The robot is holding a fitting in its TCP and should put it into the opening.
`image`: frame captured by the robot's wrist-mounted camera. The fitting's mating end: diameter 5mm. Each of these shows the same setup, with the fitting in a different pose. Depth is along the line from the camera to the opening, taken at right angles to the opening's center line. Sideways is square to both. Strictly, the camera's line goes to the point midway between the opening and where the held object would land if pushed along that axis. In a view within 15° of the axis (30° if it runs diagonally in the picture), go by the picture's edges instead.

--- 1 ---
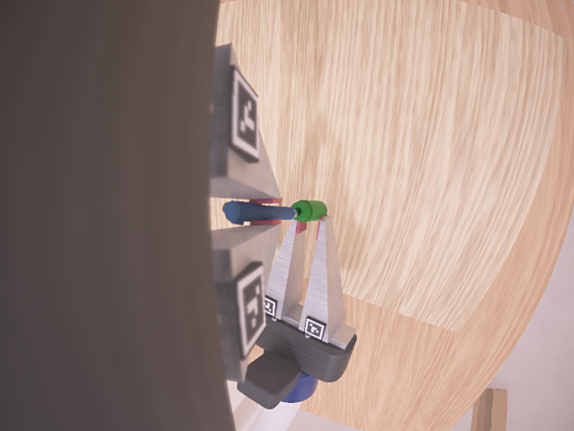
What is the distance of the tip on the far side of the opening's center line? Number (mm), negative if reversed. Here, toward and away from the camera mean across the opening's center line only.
0.2
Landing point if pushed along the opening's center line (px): (297, 213)

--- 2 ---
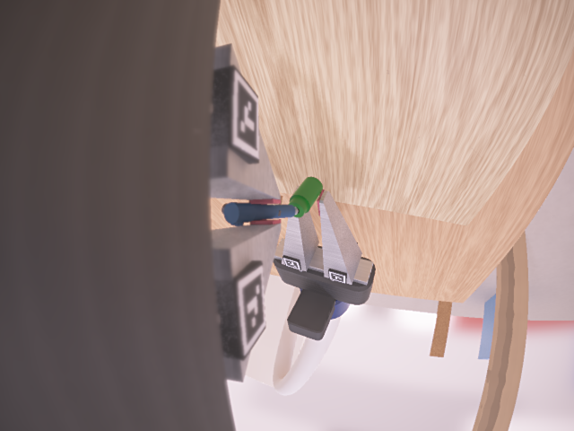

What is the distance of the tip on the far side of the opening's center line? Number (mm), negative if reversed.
-1.9
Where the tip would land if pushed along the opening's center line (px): (296, 208)

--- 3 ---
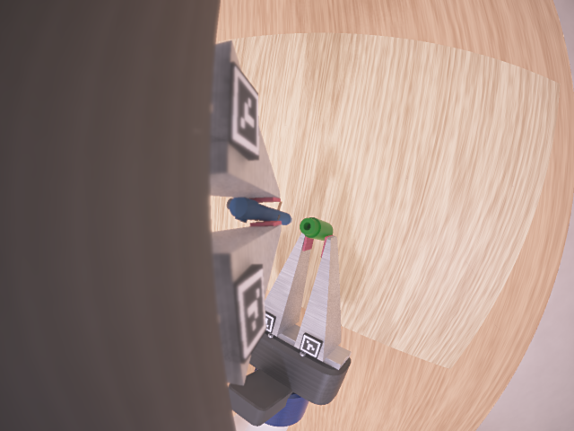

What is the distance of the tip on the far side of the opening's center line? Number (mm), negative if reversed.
3.3
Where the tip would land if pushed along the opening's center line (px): (303, 224)

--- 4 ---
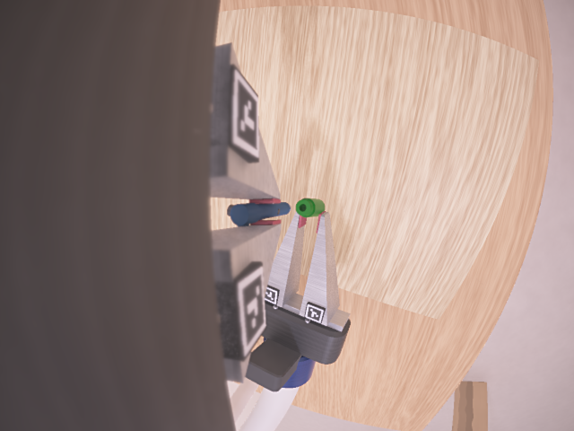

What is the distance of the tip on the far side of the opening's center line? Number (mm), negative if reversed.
-2.3
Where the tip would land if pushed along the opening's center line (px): (305, 207)

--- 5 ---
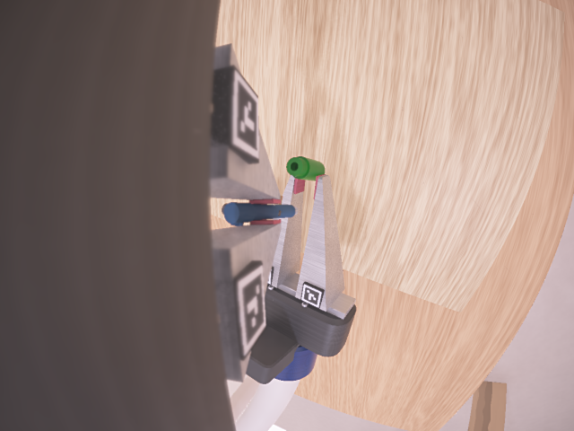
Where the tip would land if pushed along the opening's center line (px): (294, 210)
